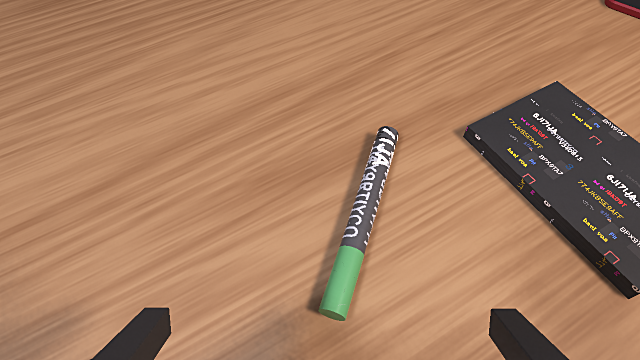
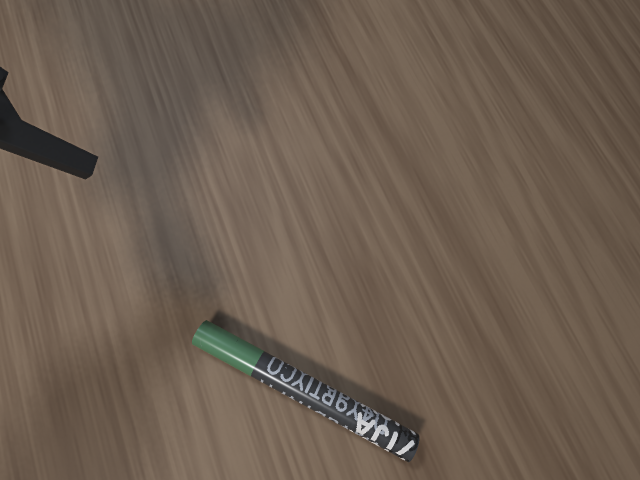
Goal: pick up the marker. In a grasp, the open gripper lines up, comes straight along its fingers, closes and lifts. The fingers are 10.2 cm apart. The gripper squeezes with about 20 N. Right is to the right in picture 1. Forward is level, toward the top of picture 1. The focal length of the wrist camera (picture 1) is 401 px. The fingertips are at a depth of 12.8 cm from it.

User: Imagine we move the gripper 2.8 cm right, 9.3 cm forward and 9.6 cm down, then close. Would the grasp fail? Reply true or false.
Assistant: false

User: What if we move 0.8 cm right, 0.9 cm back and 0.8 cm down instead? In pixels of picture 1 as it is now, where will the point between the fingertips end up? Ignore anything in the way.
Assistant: [354, 355]

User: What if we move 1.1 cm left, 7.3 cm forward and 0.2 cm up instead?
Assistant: [299, 139]

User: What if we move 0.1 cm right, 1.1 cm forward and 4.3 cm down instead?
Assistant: [329, 320]

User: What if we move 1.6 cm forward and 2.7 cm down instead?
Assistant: [328, 298]

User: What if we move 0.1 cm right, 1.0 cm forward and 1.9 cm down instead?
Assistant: [330, 307]

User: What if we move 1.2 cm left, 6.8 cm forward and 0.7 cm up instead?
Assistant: [297, 141]

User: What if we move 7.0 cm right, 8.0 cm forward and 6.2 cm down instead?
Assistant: [453, 201]
